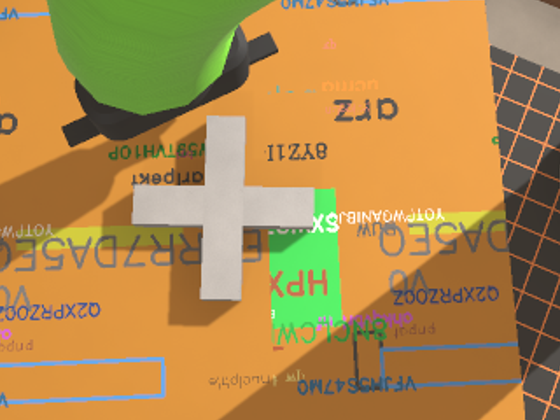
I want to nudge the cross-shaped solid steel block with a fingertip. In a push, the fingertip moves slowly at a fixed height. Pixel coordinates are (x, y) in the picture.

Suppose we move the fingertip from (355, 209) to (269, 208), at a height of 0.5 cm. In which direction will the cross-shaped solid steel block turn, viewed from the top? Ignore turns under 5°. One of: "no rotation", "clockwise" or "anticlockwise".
no rotation
